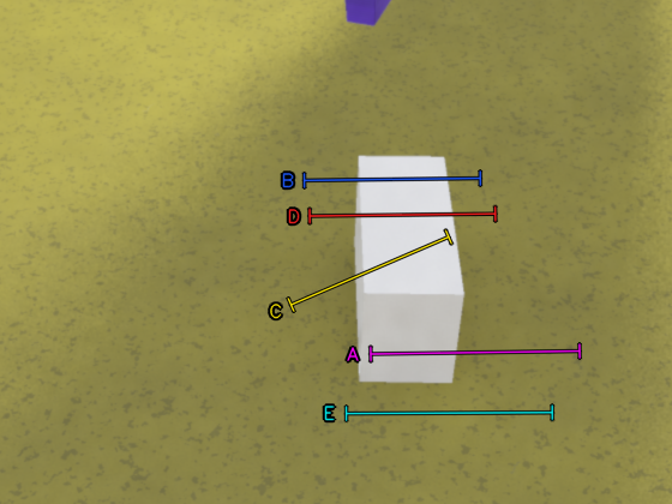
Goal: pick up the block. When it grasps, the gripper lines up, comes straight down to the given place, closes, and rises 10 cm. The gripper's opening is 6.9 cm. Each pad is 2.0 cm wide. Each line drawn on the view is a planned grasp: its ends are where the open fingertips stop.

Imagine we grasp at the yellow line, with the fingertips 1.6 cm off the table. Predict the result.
A finger hits the block on the way in.
